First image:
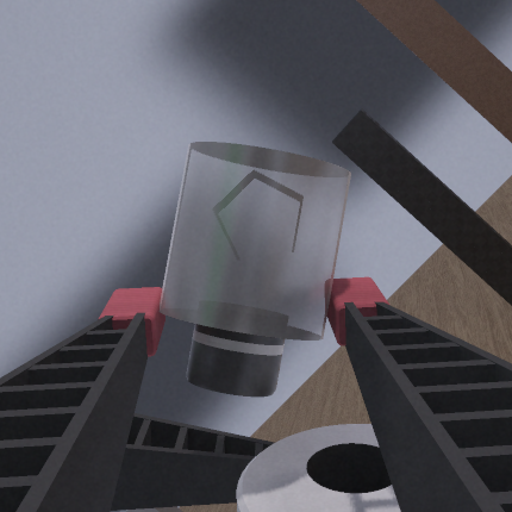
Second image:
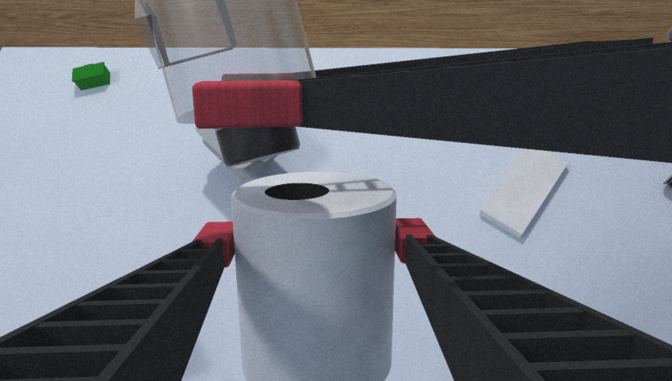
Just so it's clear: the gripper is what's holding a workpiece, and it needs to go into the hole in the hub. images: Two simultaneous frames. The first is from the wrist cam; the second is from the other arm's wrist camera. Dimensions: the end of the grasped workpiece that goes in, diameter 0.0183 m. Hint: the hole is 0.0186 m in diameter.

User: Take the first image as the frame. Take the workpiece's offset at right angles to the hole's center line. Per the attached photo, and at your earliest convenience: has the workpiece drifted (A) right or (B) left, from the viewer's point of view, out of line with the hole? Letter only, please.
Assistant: B

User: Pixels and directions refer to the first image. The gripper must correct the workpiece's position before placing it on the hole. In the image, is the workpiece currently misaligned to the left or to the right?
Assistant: To the left

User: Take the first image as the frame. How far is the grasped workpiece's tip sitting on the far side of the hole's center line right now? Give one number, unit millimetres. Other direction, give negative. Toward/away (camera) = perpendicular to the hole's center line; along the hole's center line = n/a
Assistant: 6.8

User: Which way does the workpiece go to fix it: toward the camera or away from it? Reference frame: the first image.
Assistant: Toward the camera, 6.8 mm.

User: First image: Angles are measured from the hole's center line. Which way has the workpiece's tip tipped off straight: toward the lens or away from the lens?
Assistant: Toward the lens, by 14°.

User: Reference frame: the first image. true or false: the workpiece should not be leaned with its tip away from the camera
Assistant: false

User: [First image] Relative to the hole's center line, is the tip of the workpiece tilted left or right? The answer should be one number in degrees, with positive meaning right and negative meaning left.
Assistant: -12

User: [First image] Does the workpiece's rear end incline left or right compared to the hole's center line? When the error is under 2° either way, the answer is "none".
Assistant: right
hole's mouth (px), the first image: [354, 466]
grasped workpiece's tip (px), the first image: [230, 385]
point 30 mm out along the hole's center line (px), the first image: [352, 320]
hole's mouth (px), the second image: [297, 190]
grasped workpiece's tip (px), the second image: [263, 157]
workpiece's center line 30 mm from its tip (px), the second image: [229, 30]
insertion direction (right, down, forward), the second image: [0.00, 0.96, 0.27]
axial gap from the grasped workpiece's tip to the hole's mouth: 14.7 mm
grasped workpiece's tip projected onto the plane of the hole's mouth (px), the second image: [266, 217]
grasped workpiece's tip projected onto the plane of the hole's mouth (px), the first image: [233, 453]

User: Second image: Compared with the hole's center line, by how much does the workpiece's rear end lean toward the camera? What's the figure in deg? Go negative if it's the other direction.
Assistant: -13
